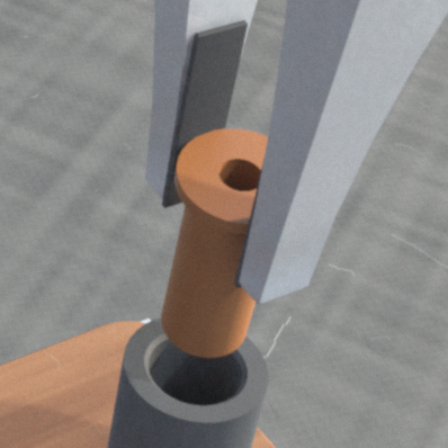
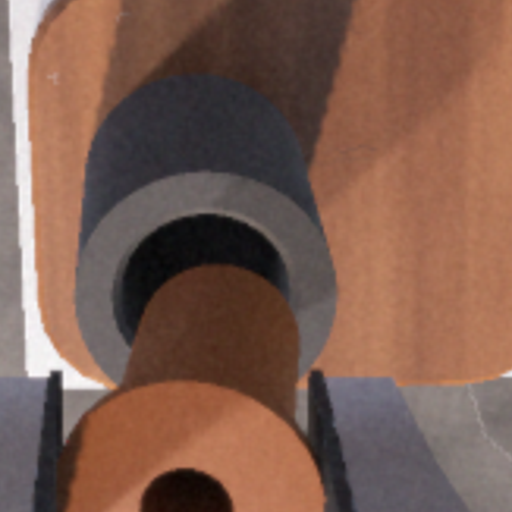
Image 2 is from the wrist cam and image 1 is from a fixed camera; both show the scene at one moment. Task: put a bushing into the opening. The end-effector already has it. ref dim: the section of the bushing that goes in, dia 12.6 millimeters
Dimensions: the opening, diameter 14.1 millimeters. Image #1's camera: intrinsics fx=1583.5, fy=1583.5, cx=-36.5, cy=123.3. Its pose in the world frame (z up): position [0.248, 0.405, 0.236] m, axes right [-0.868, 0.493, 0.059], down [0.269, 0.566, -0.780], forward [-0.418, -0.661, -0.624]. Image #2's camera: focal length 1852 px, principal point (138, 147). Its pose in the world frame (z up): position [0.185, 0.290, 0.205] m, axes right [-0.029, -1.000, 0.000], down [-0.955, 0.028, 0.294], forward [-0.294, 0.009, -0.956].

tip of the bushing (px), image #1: (203, 322)
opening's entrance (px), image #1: (195, 366)
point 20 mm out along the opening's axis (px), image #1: (217, 270)
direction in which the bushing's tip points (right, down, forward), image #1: [-0.04, 0.70, 0.72]
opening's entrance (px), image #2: (205, 297)
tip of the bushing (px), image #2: (219, 342)
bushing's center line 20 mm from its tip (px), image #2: (200, 438)
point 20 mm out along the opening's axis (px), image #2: (215, 399)
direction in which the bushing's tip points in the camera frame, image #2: [0.10, -0.22, 0.97]
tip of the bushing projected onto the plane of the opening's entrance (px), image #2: (214, 301)
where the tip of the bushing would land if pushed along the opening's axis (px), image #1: (195, 362)
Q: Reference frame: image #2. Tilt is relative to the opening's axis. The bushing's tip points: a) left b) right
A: b
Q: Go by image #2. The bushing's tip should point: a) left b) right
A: a
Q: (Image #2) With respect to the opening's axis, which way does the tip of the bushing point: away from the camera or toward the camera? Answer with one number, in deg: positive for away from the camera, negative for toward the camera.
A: +5
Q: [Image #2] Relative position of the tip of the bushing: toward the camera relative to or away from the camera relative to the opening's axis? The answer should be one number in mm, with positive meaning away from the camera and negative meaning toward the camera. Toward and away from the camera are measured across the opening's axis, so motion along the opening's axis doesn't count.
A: +0.4
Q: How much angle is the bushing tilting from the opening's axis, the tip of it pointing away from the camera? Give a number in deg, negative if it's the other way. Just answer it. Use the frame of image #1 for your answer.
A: +7
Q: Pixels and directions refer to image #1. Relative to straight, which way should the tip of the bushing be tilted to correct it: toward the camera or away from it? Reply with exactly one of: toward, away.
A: toward
